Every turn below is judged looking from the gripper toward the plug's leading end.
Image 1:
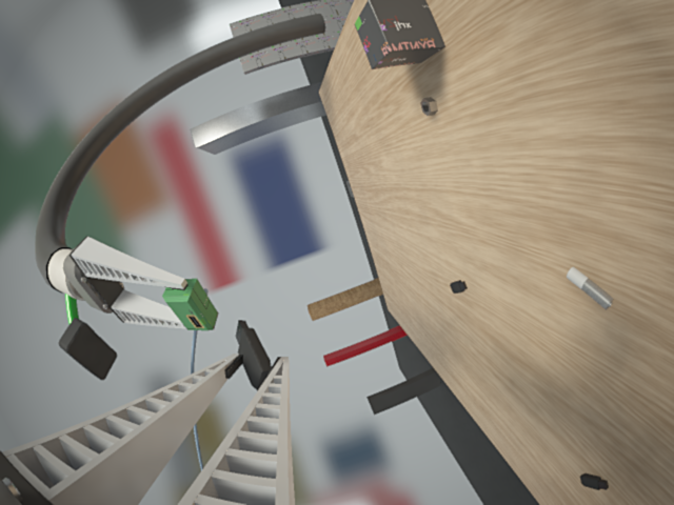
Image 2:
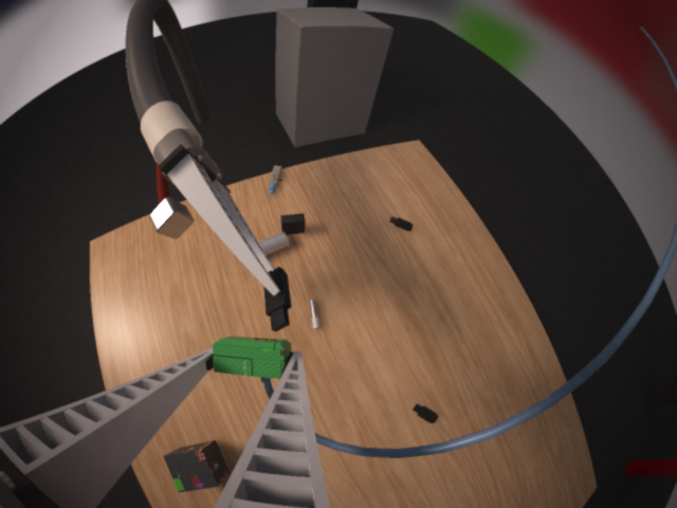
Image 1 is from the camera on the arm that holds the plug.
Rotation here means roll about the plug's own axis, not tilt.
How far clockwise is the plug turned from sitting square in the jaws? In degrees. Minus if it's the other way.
22

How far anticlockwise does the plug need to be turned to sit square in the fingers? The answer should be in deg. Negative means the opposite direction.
22
